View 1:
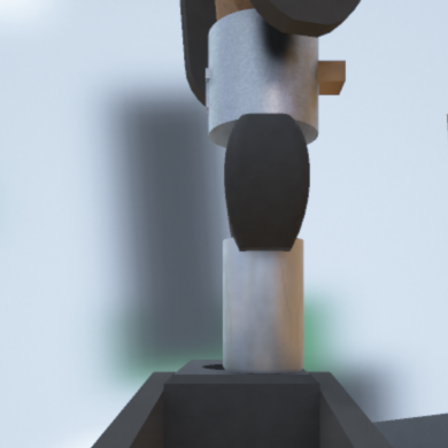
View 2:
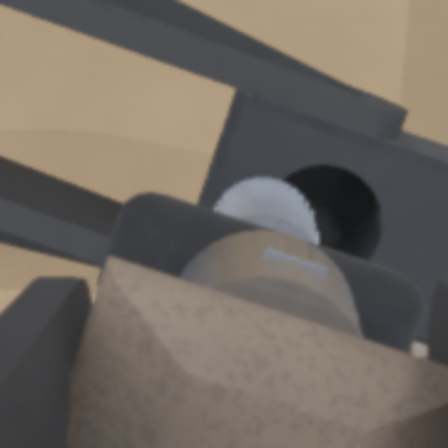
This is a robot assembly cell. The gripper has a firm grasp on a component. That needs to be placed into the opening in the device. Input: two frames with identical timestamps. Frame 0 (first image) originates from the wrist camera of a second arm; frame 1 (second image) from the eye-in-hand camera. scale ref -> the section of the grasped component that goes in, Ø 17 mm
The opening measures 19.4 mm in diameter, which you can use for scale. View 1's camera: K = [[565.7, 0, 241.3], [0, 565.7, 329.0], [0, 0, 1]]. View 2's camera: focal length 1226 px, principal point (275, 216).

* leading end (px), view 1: (263, 369)
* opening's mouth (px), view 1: (244, 366)
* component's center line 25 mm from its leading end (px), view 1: (263, 250)
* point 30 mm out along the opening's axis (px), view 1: (244, 233)
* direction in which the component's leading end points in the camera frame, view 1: [0.00, 1.00, 0.02]
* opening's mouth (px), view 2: (322, 223)
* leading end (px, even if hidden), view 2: (262, 228)
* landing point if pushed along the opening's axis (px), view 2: (262, 228)
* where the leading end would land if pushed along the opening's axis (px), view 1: (263, 370)
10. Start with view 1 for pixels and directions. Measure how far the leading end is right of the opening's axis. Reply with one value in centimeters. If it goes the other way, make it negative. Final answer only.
+0.4
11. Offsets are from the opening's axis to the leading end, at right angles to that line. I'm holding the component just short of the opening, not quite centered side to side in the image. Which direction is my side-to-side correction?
Leftward.
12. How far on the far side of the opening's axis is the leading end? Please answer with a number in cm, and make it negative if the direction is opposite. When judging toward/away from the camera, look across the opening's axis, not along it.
-0.9
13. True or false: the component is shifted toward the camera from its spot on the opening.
True
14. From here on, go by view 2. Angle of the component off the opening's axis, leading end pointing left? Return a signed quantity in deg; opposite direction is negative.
0
